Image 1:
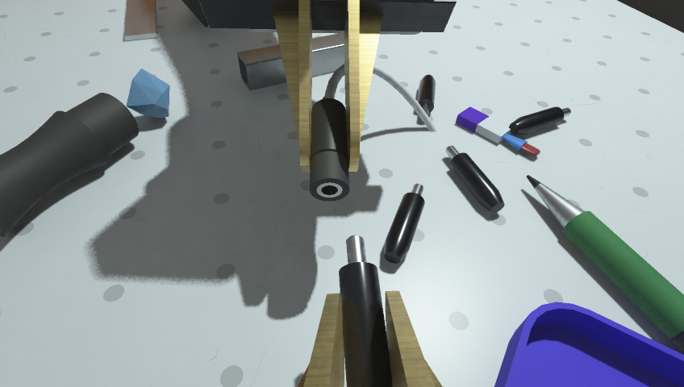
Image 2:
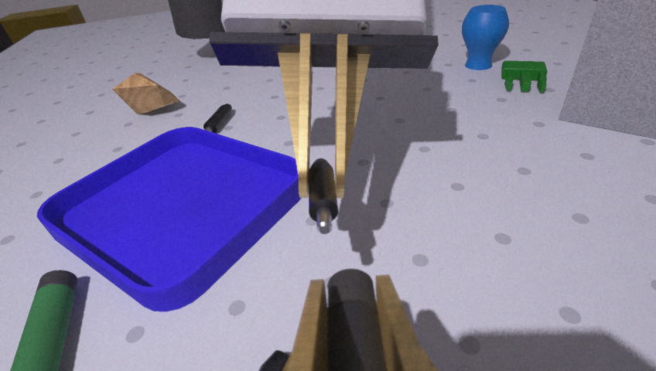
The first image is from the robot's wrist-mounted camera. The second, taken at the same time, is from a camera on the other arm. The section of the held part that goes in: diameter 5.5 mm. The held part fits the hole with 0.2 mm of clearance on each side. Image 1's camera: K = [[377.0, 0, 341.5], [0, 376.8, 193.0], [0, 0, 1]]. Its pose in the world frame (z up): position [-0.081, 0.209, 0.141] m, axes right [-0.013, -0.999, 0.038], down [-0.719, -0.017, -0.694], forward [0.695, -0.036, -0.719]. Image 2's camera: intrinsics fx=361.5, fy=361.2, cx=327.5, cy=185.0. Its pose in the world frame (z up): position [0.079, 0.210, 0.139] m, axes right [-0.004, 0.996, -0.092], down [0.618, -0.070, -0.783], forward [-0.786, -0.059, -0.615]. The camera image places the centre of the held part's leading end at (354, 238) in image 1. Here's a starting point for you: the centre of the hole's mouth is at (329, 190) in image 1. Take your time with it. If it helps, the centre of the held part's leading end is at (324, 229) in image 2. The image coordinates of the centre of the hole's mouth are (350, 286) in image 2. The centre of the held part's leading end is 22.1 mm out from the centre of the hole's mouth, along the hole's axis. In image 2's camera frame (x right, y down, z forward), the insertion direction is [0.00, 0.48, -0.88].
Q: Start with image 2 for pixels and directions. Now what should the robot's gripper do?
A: Swing the held part's tail end 2.4° right and 2.9° away from the camera, pivoting on its tip. Shift the held part 7.7 mm right and 5.4 mm away from the camera. Then push it straight in.
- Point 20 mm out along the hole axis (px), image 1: (330, 241)
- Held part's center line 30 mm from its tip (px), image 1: (365, 338)
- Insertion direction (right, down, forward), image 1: [-0.03, -0.82, 0.57]
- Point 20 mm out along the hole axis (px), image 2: (347, 245)
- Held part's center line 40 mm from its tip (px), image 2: (321, 173)
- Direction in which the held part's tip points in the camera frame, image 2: [0.05, 0.52, -0.85]
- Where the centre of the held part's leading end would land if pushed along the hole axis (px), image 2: (324, 273)
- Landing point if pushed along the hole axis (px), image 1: (351, 180)
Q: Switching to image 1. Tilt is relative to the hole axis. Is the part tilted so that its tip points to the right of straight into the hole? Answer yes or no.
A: no
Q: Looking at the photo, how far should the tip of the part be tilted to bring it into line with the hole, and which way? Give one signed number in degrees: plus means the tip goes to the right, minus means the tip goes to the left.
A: 2.4°
